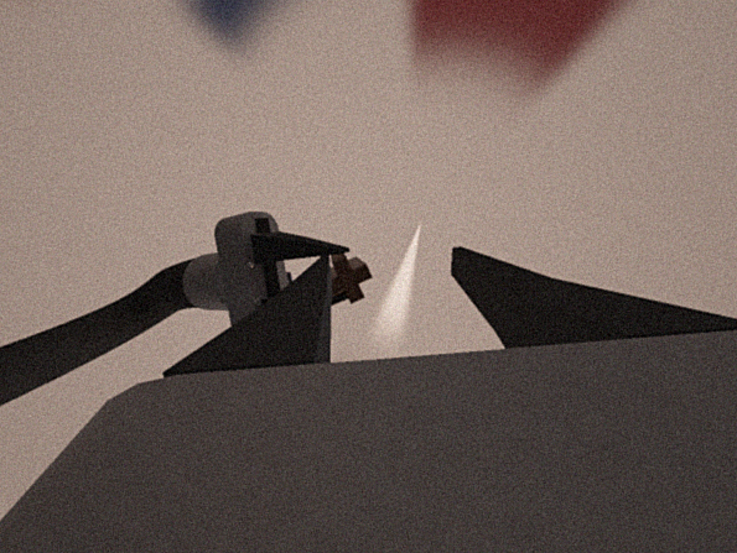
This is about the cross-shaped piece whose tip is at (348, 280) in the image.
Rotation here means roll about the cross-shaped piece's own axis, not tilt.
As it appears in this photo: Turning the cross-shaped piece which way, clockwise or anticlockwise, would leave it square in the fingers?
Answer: clockwise

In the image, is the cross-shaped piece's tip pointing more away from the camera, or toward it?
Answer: toward
